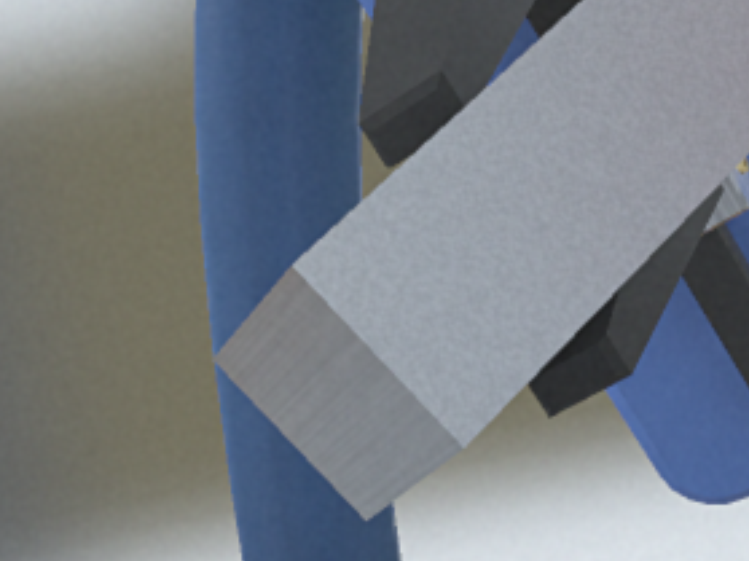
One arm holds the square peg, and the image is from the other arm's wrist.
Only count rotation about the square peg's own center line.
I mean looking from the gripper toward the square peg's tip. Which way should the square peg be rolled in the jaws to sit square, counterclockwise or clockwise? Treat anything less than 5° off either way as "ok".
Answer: counterclockwise
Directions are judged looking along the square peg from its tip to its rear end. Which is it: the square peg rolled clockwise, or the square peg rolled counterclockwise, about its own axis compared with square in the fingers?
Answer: counterclockwise
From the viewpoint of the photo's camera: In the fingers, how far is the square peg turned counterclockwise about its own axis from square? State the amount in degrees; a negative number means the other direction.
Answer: 16
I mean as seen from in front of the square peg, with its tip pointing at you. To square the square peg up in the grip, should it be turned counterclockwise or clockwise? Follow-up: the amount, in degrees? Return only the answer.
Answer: clockwise, 16°
